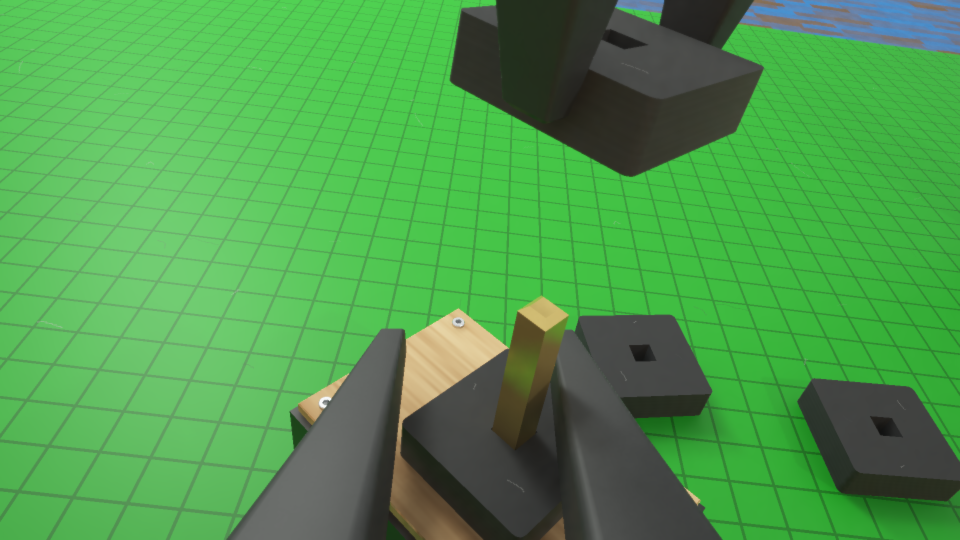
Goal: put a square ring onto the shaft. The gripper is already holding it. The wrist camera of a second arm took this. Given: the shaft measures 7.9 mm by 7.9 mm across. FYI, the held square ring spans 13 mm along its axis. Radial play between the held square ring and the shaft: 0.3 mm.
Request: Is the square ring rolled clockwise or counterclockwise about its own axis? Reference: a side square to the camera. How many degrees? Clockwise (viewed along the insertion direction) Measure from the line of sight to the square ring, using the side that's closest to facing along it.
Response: Clockwise, 29 degrees

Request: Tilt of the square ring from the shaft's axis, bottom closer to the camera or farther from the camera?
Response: Closer

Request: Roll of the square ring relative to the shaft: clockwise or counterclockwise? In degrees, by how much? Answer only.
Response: Counterclockwise, 1 degree

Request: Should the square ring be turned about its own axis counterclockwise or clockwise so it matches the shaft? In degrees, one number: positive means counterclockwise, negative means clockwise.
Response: -1

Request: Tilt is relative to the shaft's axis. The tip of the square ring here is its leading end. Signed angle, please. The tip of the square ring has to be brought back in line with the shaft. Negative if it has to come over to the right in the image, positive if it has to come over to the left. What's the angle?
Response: -3°

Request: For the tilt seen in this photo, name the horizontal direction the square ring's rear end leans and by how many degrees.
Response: Right, 3°

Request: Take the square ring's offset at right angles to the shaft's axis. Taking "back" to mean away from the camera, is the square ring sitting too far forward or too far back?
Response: too far back

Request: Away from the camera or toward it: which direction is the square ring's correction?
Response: Toward the camera.

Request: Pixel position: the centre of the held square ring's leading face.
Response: (596, 107)

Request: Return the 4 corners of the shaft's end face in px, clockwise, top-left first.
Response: (529, 306), (543, 297), (559, 308), (545, 318)

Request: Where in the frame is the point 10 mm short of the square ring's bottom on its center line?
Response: (612, 55)

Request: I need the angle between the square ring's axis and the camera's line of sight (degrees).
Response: 71 degrees

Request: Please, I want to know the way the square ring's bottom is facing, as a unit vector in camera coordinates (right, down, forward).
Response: [-0.19, 0.80, 0.57]

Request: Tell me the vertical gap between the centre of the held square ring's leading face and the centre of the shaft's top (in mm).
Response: 39.5 mm

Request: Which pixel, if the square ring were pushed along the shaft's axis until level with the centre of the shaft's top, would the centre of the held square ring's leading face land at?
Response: (556, 265)
